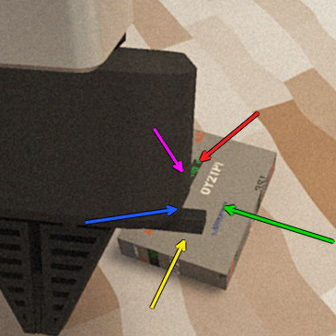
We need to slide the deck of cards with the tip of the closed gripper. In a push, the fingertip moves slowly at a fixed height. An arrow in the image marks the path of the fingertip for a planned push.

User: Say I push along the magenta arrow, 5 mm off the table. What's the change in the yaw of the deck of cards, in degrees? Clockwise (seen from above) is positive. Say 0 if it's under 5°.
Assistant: 17
